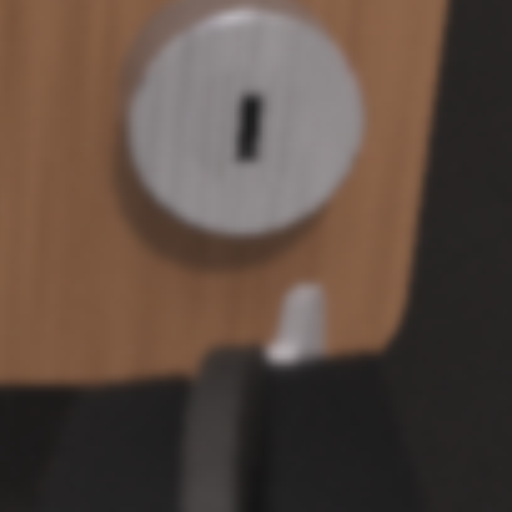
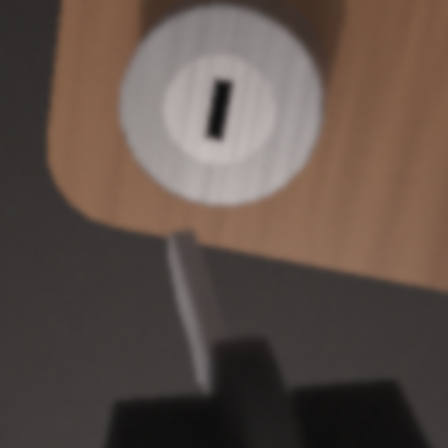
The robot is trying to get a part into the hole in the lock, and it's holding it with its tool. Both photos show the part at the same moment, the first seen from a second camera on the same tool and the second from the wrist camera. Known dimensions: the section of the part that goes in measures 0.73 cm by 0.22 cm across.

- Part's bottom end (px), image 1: [310, 298]
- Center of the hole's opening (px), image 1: [249, 127]
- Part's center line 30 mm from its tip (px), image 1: [270, 460]
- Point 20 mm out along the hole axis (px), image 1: [285, 204]
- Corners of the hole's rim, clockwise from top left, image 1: [240, 92], [264, 93], [257, 162], [234, 161]
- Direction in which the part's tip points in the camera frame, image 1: [-0.01, -0.37, 0.93]
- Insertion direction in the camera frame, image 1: [-0.30, -0.42, 0.86]
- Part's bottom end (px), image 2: [180, 250]
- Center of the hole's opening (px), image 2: [219, 110]
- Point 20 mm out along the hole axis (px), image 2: [193, 167]
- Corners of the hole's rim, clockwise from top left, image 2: [214, 77], [234, 81], [223, 142], [203, 138]
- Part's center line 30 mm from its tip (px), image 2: [233, 428]
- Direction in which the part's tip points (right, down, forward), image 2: [-0.04, -0.58, 0.82]
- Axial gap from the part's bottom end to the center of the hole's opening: 41.2 mm
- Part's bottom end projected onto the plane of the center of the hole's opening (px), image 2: [234, 115]
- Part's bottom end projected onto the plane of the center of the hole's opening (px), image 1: [230, 124]
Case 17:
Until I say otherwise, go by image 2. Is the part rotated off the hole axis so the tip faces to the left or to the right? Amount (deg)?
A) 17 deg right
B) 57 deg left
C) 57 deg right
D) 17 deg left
D
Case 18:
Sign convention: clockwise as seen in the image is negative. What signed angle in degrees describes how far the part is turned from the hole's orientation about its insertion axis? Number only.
13
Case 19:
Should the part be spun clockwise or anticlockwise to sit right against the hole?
clockwise
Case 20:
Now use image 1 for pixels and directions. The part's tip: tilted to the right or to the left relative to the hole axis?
Right
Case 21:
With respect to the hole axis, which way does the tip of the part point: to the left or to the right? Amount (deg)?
Right, 14 deg
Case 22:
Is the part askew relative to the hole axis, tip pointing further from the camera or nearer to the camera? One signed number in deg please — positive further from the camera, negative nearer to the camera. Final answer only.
10
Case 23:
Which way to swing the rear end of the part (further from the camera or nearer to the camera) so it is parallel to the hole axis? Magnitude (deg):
Further, 10 deg
